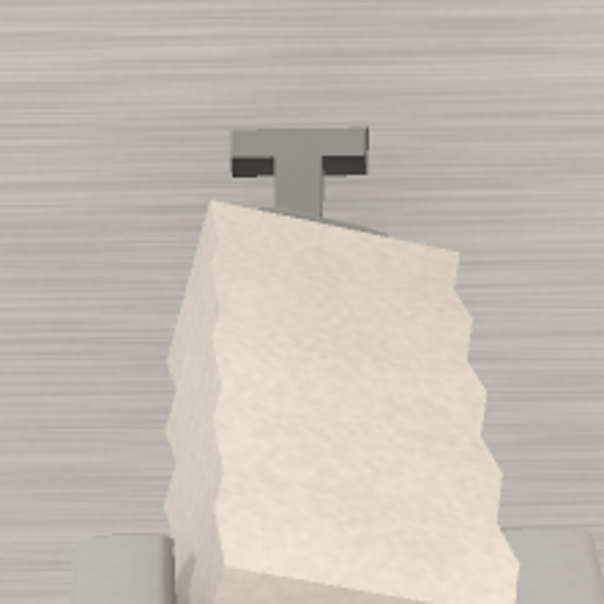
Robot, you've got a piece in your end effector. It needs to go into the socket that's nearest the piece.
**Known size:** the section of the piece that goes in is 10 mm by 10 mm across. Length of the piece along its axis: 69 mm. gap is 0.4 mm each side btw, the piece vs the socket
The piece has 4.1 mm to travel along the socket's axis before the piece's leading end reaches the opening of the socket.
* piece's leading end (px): (305, 246)
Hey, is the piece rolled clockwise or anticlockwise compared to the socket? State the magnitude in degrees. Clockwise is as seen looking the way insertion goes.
clockwise, 14 degrees
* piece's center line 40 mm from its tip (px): (331, 576)
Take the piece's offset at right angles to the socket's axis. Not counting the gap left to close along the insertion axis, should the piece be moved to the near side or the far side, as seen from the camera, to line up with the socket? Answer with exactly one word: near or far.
near
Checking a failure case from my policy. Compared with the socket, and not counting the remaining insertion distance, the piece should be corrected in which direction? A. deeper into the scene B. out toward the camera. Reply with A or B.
B
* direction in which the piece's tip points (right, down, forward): [-0.02, -0.65, 0.76]
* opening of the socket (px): (299, 189)
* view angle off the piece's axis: 32 degrees
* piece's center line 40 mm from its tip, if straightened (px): (331, 576)
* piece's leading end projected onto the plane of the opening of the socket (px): (303, 219)
